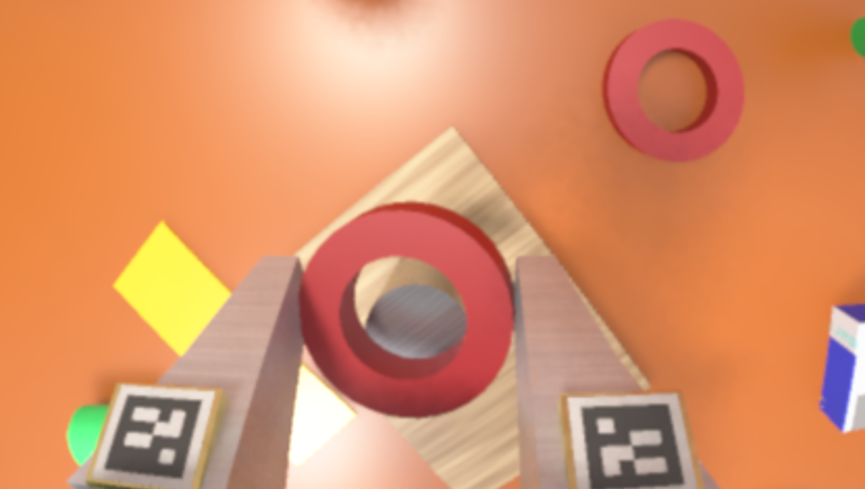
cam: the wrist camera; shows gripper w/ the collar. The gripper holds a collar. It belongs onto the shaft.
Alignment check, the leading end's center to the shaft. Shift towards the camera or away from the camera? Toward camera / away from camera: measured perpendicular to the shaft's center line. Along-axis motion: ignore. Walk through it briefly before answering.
Leading end at (413, 302), shaft at (417, 336)
Gap along the axis ≈ 7.9 mm
Pushed straight on, it lands at (417, 290)
Its miss has a component of 43.4 px towards the camera
Scale that way ≈ 4.65 px/mm
Offset = 43.4 / 4.65 = 9.3 mm
Answer: Away
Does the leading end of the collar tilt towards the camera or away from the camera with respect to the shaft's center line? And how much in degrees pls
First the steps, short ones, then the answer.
If it were straight, the collar would be seen about 19° from end-on
It's seen about 22° from end-on
Its rear end leans 22 - 19 = 3° away from the camera, so its leading end points towards the camera
Answer: Towards, 3°
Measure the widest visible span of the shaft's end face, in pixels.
108 px
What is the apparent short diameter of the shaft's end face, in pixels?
99 px
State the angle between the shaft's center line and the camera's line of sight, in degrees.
22°
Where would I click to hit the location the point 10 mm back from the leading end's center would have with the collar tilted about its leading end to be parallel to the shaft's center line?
(406, 319)
